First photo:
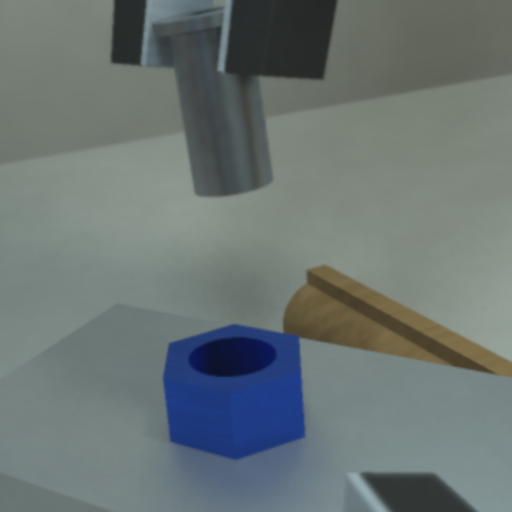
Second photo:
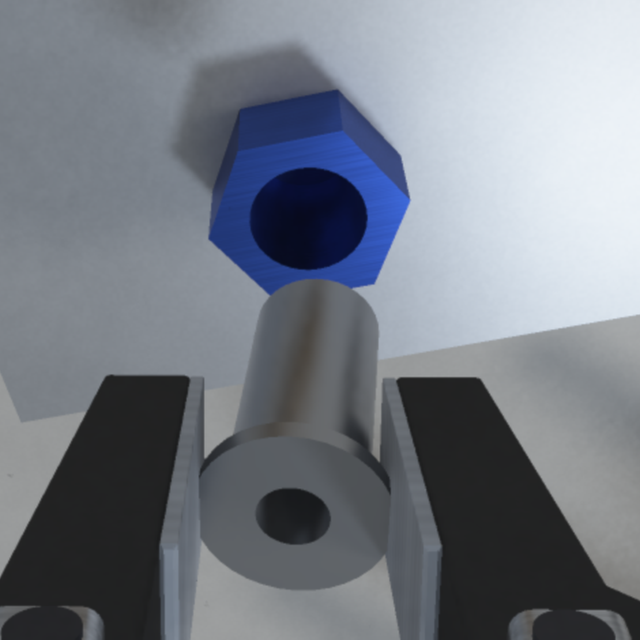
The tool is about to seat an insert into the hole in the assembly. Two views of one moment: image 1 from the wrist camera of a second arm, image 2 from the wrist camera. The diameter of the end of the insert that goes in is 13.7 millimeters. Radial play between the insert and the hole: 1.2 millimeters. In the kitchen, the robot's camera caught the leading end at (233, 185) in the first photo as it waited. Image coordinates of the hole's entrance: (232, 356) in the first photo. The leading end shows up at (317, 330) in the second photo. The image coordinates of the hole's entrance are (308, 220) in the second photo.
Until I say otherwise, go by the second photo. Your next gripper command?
Tilt the insert's rear end 6° right, pivoting on its leading end. Move the insert 3.8 mm farther from the camera. Then slide it straight in.
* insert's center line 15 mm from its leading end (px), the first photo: (220, 100)
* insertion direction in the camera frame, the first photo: [0.15, 0.90, 0.42]
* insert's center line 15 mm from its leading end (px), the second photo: (306, 414)
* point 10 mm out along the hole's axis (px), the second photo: (310, 258)
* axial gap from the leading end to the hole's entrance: 31.8 mm
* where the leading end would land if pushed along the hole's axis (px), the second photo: (309, 195)
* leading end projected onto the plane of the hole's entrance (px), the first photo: (246, 348)

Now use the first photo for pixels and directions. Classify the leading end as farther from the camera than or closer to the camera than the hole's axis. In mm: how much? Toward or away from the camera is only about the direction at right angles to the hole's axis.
2.6 mm farther
